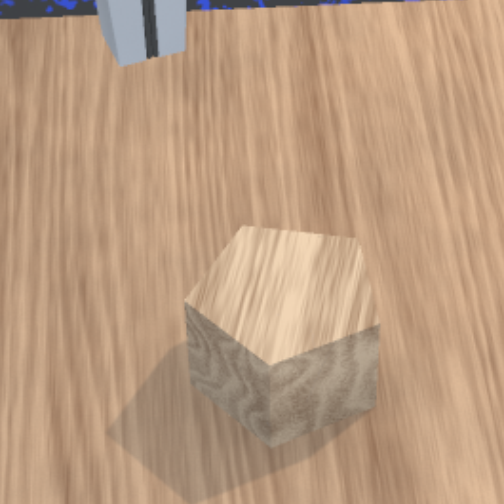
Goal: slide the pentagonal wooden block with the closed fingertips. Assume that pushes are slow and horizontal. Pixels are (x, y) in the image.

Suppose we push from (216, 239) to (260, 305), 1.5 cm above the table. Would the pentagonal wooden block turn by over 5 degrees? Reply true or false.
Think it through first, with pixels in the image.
In the image, it goes mostly down.
The center of mass is at (287, 331). Projected to the push's height, it's at (287, 345).
The push's line passes through the center of mass.
Pushing down, through the center of mass, slides it with almost no turn.
Answer: false
